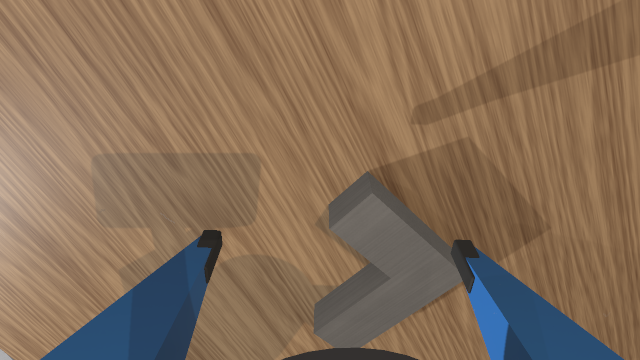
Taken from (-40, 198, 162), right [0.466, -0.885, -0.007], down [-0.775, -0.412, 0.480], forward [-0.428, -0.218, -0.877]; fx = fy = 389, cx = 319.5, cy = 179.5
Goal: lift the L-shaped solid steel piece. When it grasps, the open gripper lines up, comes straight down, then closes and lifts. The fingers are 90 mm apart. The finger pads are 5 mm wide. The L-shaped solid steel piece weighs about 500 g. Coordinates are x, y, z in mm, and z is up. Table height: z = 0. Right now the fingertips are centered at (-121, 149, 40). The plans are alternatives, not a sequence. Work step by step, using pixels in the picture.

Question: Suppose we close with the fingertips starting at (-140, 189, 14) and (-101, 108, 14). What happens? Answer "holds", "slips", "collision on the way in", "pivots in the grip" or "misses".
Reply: Open fingertips: (235, 202) and (435, 210)
Their height above the table: 14 mm
Way in: clear.
The fingers overlap it by 6 mm from their tips.
They meet a corner or a slope.
That's too steep for friction to hold.
Answer: slips

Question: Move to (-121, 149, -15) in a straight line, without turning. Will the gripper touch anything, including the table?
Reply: Path of the gripper's tip: (337, 242) to (334, 175)
Height above the table: 40 mm to -15 mm
After 40 mm, a finger hits the table at (239, 181).
Answer: Yes

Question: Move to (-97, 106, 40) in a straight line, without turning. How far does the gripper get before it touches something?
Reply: Path of the gripper's tip: (337, 242) to (462, 241)
Height above the table: 40 mm to 40 mm
Nothing is in the way.
Answer: All the way
